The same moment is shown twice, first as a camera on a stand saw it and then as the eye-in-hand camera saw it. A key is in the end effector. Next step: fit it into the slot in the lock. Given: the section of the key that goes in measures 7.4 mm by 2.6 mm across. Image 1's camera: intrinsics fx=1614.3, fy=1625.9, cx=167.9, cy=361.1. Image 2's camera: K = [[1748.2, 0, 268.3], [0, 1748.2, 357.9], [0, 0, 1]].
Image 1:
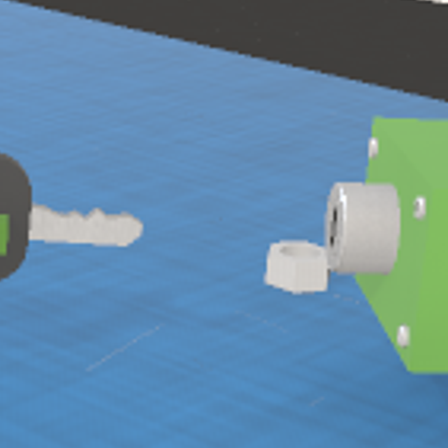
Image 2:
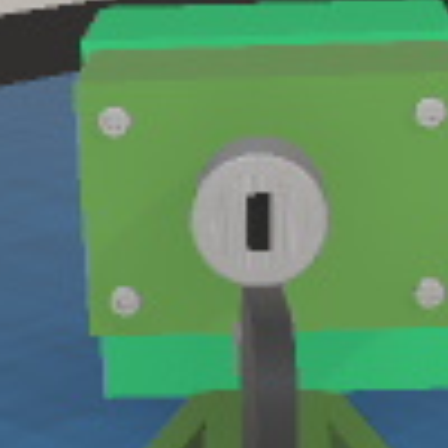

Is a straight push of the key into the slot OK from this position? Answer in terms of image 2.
No. Swing the key's rear end 4 degrees left and 3 degrees farther from the camera, pivoting on its leading end. Shift the key 1.3 mm right and 2.3 mm closer to the camera. Then guide it straight in.
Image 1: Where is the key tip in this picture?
(141, 228)
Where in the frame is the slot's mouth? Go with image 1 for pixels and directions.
(333, 227)
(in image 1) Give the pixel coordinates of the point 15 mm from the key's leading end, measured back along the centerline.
(70, 223)
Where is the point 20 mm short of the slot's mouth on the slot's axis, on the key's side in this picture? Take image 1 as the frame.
(240, 223)
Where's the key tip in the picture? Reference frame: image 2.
(245, 333)
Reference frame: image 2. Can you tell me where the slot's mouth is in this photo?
(258, 222)
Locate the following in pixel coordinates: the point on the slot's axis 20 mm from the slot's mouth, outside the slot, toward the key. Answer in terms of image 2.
(258, 264)
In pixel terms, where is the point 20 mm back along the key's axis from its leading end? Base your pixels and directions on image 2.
(256, 385)
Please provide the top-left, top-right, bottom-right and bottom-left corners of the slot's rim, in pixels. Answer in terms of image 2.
(245, 193), (270, 193), (272, 250), (247, 251)
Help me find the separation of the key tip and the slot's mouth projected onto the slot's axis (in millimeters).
40.7
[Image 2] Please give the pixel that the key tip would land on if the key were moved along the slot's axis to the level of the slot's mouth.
(249, 238)
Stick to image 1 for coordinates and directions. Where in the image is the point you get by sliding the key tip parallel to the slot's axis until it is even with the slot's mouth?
(331, 235)
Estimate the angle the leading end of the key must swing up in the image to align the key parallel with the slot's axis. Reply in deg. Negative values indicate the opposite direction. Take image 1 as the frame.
2
